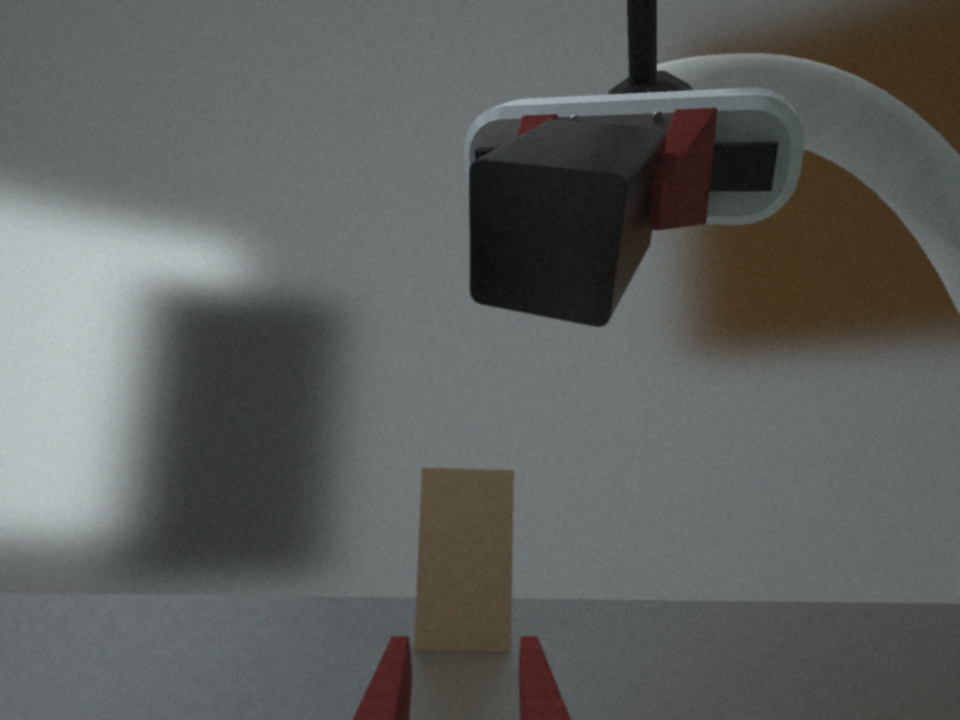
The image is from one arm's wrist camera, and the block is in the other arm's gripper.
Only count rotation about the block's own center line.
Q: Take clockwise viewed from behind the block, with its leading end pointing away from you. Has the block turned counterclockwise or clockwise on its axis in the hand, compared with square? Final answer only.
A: Counterclockwise
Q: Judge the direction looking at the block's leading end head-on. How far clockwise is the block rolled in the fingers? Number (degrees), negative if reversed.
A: 5.6
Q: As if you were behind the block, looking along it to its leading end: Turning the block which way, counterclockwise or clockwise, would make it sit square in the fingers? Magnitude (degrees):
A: Clockwise, 5.6 deg
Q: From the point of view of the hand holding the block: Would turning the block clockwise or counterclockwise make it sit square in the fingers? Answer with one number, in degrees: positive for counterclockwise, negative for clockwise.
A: -5.6
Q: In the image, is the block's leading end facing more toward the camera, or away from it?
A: Toward
